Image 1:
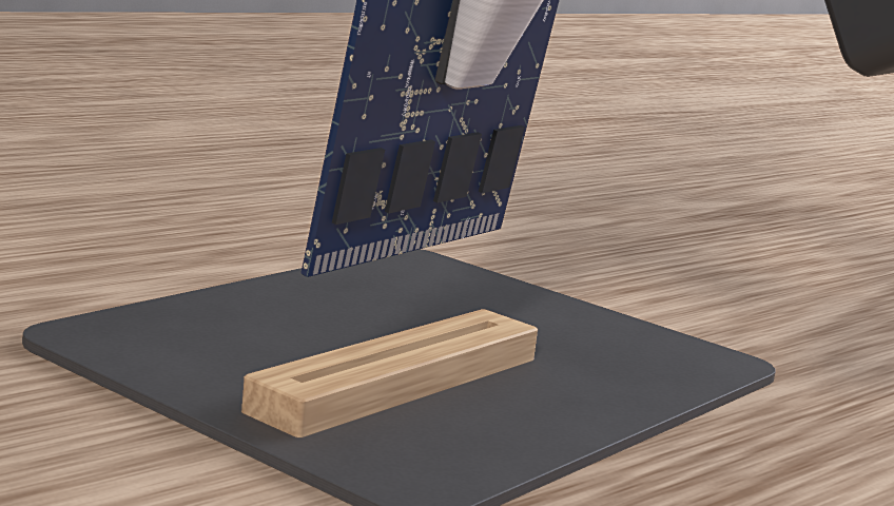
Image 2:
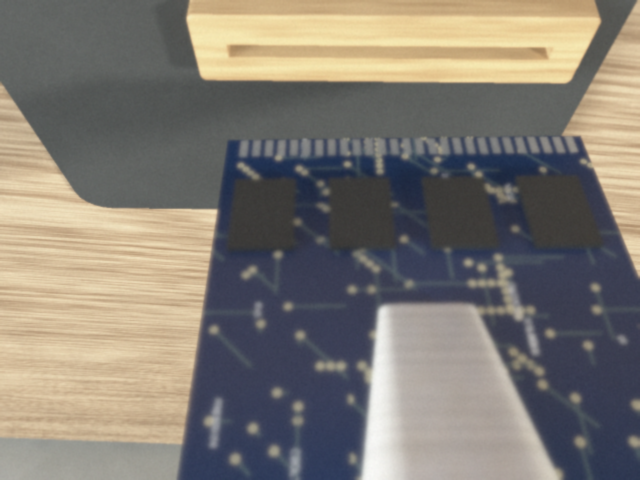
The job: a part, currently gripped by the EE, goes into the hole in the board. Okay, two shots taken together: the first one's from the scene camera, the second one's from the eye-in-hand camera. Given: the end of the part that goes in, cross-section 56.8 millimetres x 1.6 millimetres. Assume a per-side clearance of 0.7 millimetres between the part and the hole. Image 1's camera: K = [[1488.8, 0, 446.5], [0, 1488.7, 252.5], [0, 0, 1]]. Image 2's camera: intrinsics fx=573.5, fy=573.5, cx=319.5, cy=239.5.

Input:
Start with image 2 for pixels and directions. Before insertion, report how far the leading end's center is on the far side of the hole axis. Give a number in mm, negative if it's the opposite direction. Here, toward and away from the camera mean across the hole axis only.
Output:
0.2
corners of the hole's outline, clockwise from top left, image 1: [289, 377], [488, 320], [499, 324], [301, 382]
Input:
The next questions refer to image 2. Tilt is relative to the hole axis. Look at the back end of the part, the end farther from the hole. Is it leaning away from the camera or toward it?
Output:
Toward it
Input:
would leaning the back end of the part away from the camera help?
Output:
yes
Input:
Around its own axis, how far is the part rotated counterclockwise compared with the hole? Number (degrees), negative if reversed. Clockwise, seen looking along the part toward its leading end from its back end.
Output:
0.9
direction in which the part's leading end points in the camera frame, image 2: [0.00, -0.79, 0.62]
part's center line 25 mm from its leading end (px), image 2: [418, 265]
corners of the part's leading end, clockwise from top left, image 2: [233, 139], [574, 134], [571, 142], [234, 146]
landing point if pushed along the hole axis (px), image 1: [397, 350]
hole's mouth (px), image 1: [402, 349]
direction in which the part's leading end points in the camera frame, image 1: [-0.22, 0.90, 0.37]
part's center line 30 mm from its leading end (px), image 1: [443, 100]
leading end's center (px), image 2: [402, 140]
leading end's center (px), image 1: [408, 250]
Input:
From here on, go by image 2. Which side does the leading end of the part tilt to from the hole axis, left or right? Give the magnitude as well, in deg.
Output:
left, 2.2 degrees
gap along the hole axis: 20.1 mm
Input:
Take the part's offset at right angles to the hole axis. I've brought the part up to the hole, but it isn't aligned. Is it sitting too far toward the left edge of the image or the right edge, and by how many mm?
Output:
The right edge, 1.4 mm
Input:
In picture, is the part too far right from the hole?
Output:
Yes
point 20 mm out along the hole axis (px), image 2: [394, 140]
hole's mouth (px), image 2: [388, 52]
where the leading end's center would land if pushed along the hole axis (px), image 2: [396, 52]
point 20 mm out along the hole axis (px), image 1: [413, 249]
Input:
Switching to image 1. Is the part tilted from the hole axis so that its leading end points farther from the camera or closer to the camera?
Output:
farther
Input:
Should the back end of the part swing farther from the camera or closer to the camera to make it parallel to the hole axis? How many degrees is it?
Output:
farther, 6.4 degrees
